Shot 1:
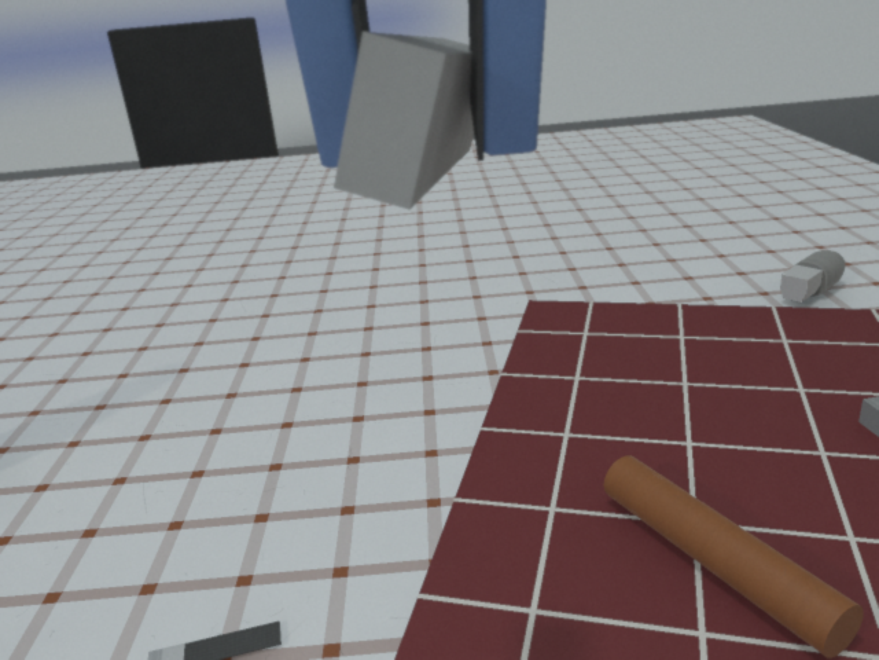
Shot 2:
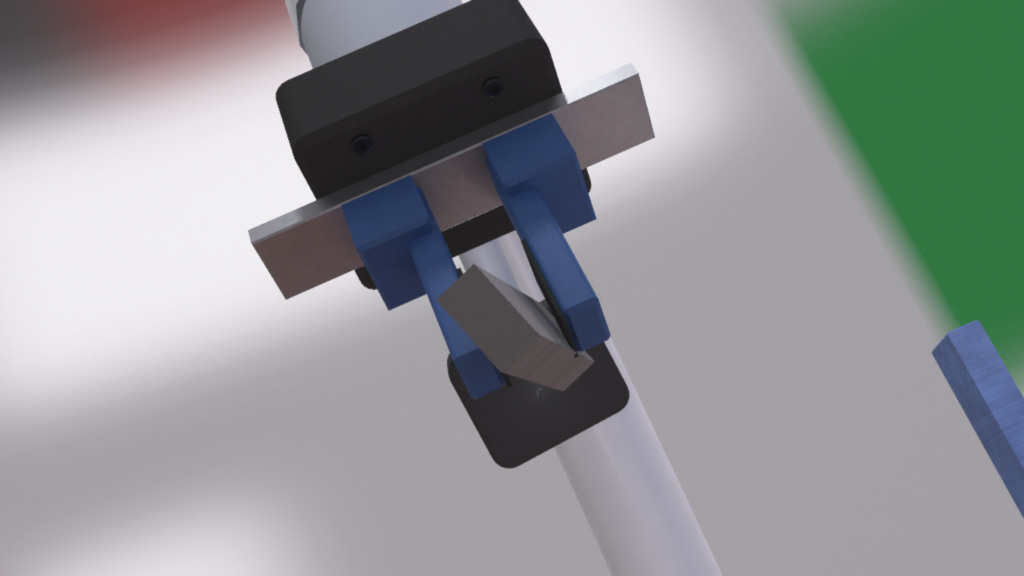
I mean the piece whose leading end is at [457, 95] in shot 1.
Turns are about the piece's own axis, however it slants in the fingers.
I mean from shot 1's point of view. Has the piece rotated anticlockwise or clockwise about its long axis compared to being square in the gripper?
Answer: Clockwise

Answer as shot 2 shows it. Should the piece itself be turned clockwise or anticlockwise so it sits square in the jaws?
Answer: Clockwise

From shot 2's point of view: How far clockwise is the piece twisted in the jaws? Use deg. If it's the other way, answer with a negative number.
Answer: -18.0
